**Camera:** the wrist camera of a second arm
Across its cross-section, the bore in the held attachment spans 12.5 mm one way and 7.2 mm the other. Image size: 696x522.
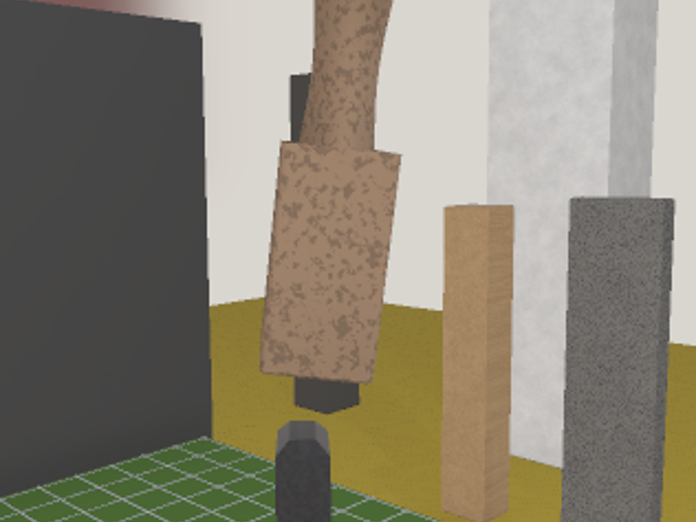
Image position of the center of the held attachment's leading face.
(312, 357)

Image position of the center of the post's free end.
(302, 430)

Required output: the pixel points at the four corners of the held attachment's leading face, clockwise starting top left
(260, 333), (356, 343), (373, 385), (258, 374)

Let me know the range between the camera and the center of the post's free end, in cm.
10.2 cm

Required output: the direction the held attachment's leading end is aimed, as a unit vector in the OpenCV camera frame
[-0.10, 0.98, 0.16]

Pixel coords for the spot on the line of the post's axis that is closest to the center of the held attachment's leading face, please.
(301, 344)

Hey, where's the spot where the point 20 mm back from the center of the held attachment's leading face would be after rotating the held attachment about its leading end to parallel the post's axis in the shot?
(310, 171)

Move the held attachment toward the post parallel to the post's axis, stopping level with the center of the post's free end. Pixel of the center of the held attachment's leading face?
(313, 451)

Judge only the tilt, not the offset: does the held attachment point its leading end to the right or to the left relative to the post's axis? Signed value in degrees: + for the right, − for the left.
-7

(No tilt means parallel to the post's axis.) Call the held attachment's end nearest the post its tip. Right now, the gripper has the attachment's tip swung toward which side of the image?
Left

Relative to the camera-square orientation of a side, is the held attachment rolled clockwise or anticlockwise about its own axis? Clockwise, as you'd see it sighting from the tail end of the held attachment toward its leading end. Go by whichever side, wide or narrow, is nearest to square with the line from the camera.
Anticlockwise

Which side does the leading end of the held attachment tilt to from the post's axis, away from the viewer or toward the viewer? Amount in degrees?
5 degrees away

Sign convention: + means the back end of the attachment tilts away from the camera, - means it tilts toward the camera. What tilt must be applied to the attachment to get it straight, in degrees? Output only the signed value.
+5

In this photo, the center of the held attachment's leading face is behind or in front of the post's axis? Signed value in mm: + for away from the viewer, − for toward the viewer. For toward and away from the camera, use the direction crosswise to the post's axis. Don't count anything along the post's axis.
-8.7
